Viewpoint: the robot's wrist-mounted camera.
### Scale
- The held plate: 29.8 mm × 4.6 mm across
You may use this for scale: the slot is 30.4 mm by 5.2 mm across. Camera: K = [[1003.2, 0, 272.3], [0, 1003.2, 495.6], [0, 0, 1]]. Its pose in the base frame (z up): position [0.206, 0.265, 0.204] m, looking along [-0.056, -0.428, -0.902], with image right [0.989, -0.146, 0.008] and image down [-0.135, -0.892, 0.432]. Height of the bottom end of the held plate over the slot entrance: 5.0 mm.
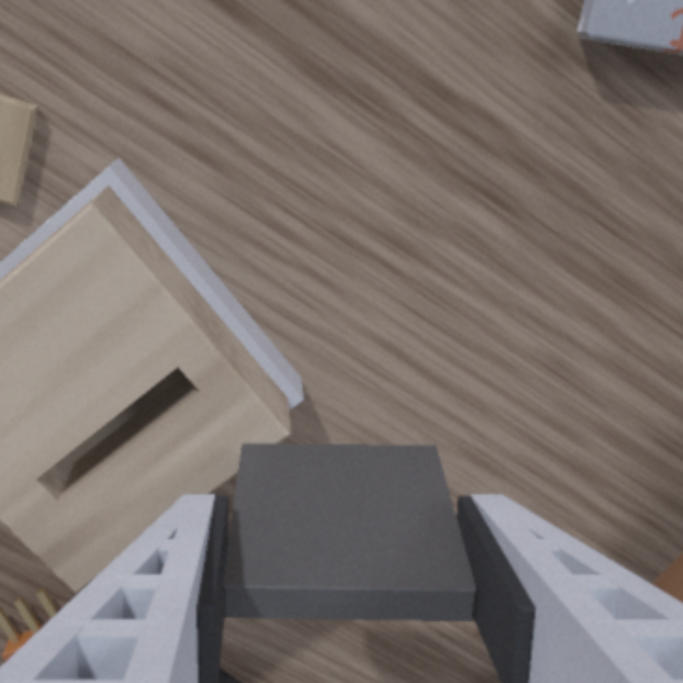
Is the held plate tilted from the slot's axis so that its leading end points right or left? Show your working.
Leading end at [338, 457]
30 mm back along its center line: [345, 557]
If it were straight, that would be at [354, 550]
The difference has a component of 7.4 px left
At about 7.77 px/mm, that's 7.4 / 7.77 = 1.0 mm
Its tail end leans asin(1.0 / 30) = 2° that way, so its leading end points right
Final answer: Right

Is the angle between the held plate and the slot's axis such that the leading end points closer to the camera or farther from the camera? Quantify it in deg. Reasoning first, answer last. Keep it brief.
Leading end at [338, 457]
30 mm back along its center line: [345, 557]
If it were straight, that would be at [354, 550]
The difference has a component of 8.1 px farther from the camera
At about 6.9 px/mm, that's 8.1 / 6.9 = 1.2 mm
Its tail end leans asin(1.2 / 30) = 2° that way, so its leading end points closer to the camera
Final answer: 2° closer

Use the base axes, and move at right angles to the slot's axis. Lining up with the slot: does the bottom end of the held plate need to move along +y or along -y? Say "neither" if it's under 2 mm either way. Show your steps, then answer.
Move right ≈ -34.9 mm, along [0.97, -0.24, 0.00]
Move farther from the camera ≈ 1.9 mm, along [-0.24, -0.97, 0.00]
y: -34.9 × -0.24 + 1.9 × -0.97 = 6.5 mm
Final answer: +y

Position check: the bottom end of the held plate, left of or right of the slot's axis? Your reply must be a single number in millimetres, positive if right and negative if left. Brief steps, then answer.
Leading end at [338, 457], slot at [116, 436]
Gap along the axis ≈ 5.0 mm
Pushed straight in, it lands at [336, 445]
Its miss has a component of 219.9 px right
Scale that way ≈ 6.31 px/mm
Offset = 219.9 / 6.31 = 34.8 mm
Final answer: 34.8

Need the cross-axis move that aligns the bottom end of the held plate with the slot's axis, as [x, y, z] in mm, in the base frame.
[-34.3, 6.7, 0.0]

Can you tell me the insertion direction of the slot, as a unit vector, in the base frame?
[0.00, 0.00, -1.00]

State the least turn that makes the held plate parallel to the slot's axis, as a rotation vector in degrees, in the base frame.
[-2, 2, 0]

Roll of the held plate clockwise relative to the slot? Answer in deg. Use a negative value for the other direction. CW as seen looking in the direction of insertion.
39

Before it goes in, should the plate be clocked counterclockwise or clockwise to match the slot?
counterclockwise

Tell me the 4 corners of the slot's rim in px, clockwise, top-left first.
[35, 479], [178, 366], [199, 391], [58, 501]

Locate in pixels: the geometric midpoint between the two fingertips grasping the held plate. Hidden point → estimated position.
[342, 534]

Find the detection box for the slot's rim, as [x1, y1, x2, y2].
[35, 366, 199, 501]

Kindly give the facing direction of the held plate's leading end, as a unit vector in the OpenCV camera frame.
[0.03, -0.46, 0.89]

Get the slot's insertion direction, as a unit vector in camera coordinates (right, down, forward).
[-0.01, -0.43, 0.90]

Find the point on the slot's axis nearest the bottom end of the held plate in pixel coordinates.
[111, 448]

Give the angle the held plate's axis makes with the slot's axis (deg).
3
